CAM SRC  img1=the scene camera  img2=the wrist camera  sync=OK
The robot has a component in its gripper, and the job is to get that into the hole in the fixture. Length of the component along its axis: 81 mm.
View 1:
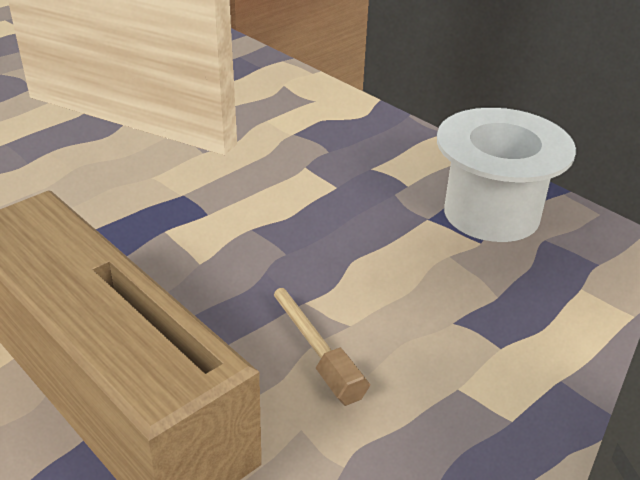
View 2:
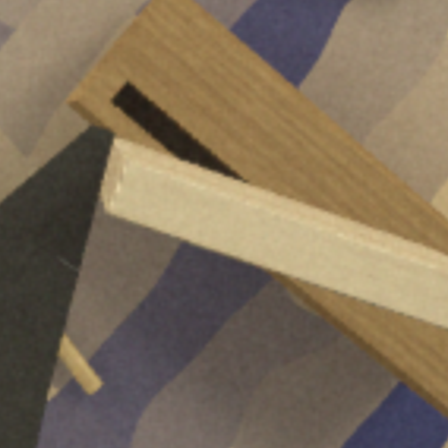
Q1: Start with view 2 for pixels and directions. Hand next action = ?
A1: Twist the component 20° clockwise, as seen from its tail end. Then guide it straight in.
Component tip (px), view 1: (129, 120)
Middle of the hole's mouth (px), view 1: (153, 312)
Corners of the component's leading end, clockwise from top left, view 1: (30, 98), (45, 89), (237, 145), (224, 156)
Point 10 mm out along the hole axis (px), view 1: (149, 283)
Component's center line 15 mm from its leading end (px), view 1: (120, 57)
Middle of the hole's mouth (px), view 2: (220, 177)
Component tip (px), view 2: (260, 205)
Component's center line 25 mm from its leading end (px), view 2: (289, 222)
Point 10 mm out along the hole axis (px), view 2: (226, 181)
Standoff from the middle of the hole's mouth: 57.2 mm
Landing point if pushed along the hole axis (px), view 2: (219, 177)
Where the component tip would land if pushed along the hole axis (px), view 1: (154, 313)
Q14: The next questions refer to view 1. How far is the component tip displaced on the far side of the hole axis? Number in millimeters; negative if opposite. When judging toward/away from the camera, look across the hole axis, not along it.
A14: -0.1
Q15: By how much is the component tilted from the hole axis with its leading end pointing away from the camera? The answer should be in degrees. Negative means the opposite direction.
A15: 0
